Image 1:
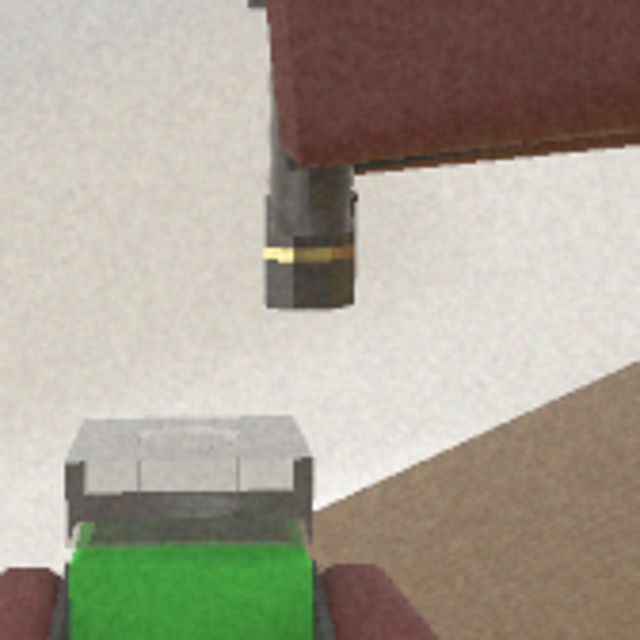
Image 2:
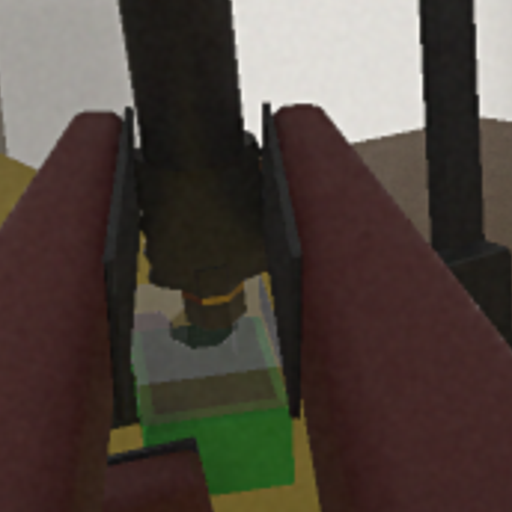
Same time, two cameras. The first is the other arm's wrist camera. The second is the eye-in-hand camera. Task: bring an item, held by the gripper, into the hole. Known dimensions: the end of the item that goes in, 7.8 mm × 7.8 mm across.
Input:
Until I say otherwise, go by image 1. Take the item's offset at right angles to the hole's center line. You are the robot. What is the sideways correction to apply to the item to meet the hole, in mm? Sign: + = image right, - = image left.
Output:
-10.9 mm
